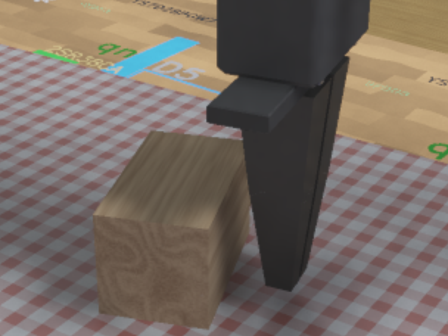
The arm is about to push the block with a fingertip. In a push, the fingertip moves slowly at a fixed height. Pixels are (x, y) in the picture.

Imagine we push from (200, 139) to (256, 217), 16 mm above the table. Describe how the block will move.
It slides, and turns clockwise by about 35° (seen from above).
